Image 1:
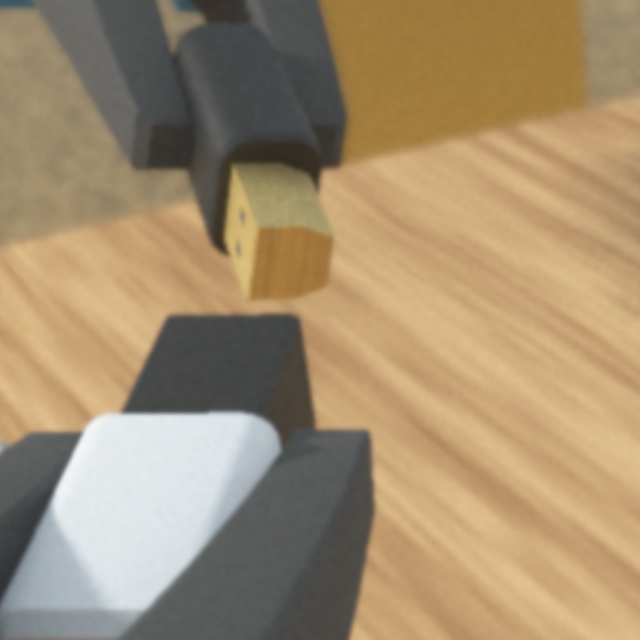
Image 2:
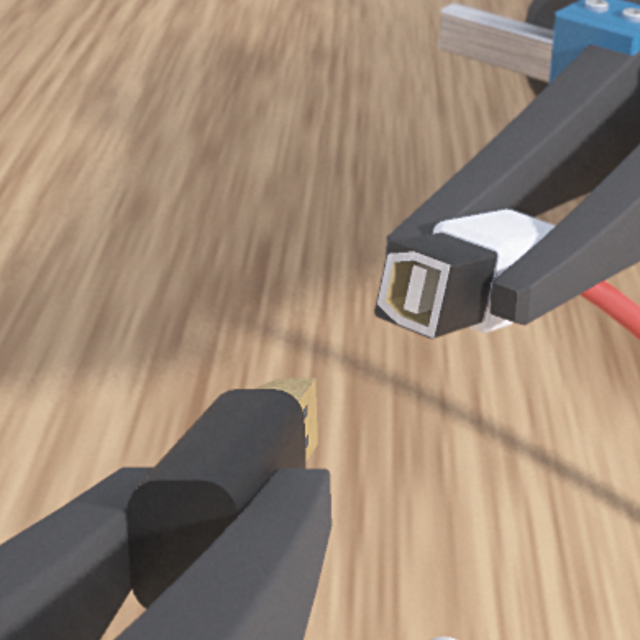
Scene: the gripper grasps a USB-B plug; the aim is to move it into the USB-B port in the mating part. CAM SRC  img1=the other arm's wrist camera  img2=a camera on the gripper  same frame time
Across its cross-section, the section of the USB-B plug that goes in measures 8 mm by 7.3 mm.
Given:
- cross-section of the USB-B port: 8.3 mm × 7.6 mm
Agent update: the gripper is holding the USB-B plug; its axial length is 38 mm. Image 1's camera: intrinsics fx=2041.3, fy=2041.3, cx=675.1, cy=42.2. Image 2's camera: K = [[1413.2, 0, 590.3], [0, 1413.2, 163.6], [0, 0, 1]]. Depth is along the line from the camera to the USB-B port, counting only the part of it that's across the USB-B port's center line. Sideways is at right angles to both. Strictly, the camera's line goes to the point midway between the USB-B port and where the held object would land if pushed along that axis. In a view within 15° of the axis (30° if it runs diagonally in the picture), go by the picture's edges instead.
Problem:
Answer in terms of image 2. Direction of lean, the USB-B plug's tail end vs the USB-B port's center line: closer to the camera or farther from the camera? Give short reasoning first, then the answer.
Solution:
Leading end at [286, 410]
30 mm back along its center line: [211, 511]
If it were straight, that would be at [99, 476]
The difference has a component of 78.8 px closer to the camera
At about 7.69 px/mm, that's 78.8 / 7.69 = 10.2 mm
Its tail end leans asin(10.2 / 30) = 20° that way, so its leading end points farther from the camera
Answer: Closer

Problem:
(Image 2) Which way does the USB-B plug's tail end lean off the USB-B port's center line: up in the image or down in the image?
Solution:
Down

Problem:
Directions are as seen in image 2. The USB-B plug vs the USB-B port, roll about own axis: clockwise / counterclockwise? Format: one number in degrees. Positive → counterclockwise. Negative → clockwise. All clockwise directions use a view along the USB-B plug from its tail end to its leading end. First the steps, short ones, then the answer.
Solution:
Across its leading end, its midline runs from [255, 410] to [317, 410]
Matched to the USB-B port, that would run from [256, 403] to [316, 417]
So it's rolled about 14° counterclockwise
Answer: 14
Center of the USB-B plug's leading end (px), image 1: [292, 262]
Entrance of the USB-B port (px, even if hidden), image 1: [241, 374]
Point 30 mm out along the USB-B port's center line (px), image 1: [321, 173]
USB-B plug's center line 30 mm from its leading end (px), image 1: [233, 115]
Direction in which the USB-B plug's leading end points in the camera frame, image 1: [0.36, 0.42, -0.84]
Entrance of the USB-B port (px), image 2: [412, 290]
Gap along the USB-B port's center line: 29.9 mm
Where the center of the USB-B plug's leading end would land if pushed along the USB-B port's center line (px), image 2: [421, 362]
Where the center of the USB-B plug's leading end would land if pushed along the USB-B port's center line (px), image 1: [209, 473]
